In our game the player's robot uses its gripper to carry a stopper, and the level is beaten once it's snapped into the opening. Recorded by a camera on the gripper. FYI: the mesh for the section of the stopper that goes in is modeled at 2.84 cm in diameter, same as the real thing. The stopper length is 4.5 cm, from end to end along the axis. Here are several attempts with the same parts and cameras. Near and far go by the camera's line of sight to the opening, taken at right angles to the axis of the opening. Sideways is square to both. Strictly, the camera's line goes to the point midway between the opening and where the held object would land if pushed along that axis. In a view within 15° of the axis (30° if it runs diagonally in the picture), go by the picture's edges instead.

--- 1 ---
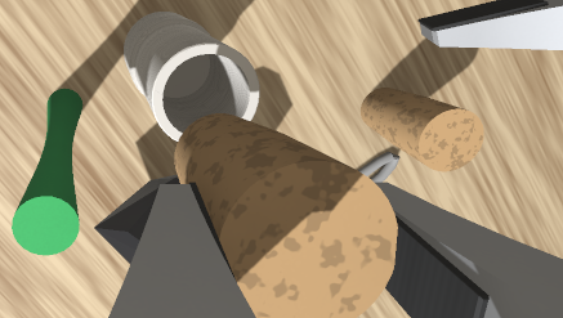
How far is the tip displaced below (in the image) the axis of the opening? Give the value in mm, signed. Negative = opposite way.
8
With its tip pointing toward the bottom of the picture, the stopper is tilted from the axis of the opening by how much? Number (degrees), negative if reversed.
6.2
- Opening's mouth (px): [206, 97]
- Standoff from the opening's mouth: 26 mm

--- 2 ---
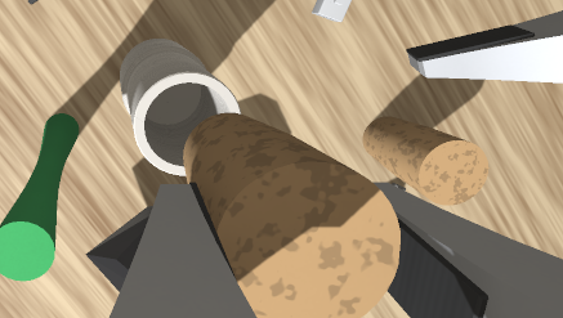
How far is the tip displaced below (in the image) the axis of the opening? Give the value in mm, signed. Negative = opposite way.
0
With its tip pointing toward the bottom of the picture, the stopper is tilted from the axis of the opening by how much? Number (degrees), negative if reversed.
2.8
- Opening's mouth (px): [188, 125]
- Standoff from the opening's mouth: 25 mm

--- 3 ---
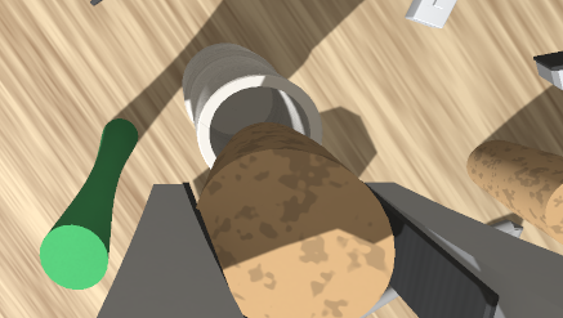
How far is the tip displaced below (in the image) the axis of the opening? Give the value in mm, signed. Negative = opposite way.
5
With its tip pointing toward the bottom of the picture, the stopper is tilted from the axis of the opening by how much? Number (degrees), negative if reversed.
5.8
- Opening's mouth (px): [258, 134]
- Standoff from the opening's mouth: 14 mm

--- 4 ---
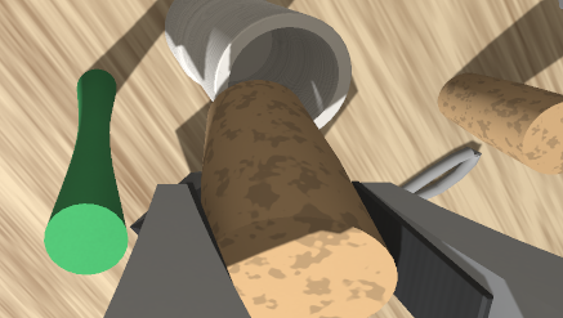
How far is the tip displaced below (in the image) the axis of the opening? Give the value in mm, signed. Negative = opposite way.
9
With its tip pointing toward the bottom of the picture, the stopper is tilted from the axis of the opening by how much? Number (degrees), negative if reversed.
-13.3
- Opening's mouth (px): [283, 81]
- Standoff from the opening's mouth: 4 mm

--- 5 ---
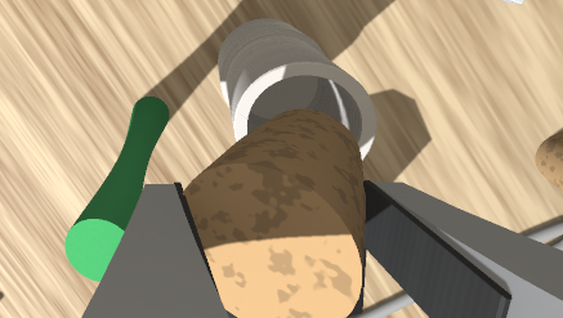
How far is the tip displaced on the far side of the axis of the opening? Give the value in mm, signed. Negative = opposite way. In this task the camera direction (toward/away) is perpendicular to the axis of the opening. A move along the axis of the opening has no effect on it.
4
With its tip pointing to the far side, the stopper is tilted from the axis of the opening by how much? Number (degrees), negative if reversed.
12.5
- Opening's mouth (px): [302, 126]
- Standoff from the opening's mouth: 8 mm

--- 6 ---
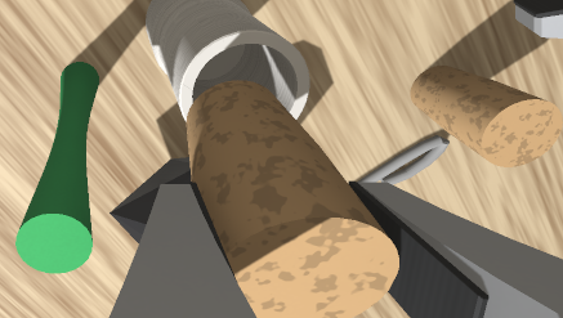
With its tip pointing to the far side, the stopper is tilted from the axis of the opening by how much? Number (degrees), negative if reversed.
-6.2
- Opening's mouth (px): [244, 93]
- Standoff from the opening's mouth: 8 mm

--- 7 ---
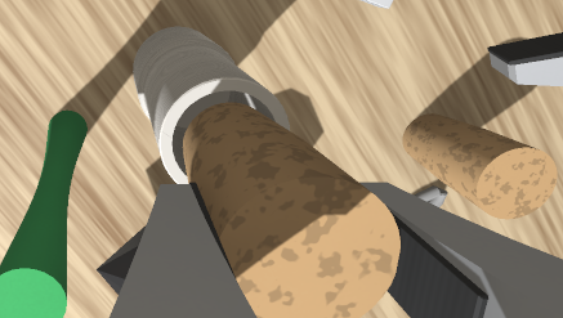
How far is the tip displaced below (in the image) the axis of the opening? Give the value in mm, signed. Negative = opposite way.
0
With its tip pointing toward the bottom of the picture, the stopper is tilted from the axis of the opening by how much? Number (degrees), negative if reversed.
0.0
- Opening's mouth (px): [225, 141]
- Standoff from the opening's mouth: 2 mm

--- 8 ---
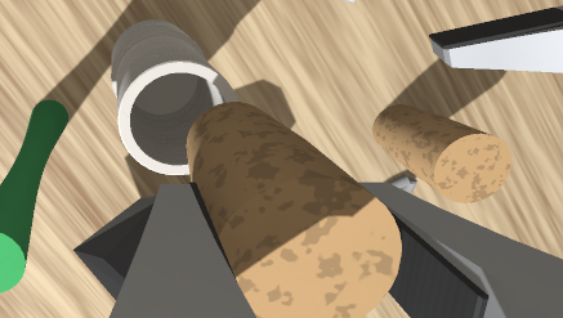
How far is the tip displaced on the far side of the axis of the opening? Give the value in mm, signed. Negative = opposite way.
8
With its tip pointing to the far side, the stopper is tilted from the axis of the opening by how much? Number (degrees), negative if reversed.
-0.3
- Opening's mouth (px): [179, 120]
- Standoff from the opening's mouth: 12 mm
